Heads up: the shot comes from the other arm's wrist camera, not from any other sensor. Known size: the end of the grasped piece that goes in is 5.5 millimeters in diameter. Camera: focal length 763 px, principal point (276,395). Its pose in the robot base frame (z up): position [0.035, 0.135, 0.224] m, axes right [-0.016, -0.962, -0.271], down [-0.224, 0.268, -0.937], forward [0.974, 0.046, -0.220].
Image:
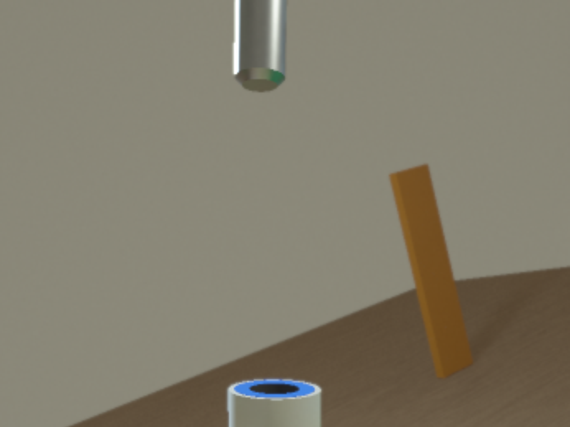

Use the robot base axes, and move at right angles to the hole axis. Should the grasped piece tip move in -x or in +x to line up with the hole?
+x
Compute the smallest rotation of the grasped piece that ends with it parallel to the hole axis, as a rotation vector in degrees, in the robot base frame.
[-1, -11, -3]
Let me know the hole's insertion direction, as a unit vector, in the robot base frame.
[0.00, 0.28, -0.96]
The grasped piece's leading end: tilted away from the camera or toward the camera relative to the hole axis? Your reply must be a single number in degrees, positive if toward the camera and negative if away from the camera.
11
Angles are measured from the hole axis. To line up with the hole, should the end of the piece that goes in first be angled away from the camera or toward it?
away
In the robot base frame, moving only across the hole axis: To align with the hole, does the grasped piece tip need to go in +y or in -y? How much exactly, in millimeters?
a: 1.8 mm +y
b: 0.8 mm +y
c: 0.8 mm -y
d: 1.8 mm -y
d
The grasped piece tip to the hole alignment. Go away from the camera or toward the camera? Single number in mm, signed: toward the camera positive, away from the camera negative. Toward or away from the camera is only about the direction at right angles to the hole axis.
-2.8
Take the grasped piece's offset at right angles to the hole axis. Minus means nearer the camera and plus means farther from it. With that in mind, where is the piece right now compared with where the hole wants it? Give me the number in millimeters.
-2.8 mm
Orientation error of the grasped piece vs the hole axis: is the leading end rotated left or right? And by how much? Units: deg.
left, 1°
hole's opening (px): (274,388)
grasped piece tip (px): (259,85)
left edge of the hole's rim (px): (249,388)
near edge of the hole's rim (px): (274,394)
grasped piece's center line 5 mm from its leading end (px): (260,38)
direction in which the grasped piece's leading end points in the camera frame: [-0.02, 1.00, 0.03]
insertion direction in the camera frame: [-0.01, 0.97, 0.22]
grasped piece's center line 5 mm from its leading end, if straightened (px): (259,35)
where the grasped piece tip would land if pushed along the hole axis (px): (258,393)
